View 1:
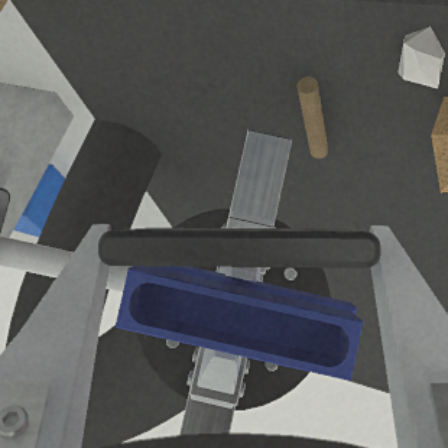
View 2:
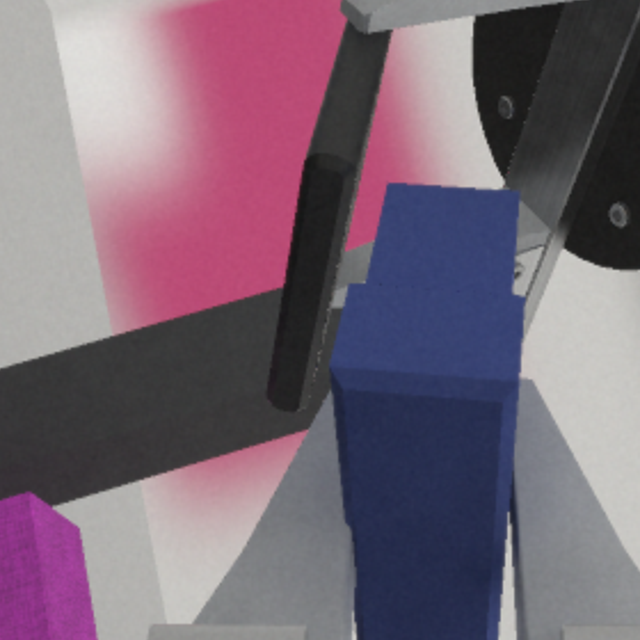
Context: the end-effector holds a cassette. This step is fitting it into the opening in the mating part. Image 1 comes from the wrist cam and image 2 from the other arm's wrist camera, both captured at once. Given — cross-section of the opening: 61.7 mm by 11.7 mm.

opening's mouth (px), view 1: (238, 324)
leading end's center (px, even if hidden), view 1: (244, 241)
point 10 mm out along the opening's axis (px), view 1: (238, 330)
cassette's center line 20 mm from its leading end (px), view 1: (241, 244)
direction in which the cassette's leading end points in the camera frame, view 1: [0.05, 0.07, 1.00]
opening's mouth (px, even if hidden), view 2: (451, 364)
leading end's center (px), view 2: (304, 304)
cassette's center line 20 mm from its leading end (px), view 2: (327, 216)
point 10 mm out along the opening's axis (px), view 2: (457, 316)
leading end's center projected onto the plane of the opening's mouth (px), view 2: (295, 335)
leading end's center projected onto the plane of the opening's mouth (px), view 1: (244, 240)
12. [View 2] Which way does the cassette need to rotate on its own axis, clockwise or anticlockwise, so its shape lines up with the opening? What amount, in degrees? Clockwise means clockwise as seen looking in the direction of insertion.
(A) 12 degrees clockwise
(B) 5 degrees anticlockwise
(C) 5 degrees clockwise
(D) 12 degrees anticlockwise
A
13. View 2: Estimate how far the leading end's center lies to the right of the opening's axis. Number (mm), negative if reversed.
-23
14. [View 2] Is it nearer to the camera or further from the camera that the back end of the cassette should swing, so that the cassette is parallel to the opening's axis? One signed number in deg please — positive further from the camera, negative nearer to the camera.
2
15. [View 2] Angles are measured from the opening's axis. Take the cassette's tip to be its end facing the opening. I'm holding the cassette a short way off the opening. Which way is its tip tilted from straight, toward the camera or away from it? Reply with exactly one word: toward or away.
away
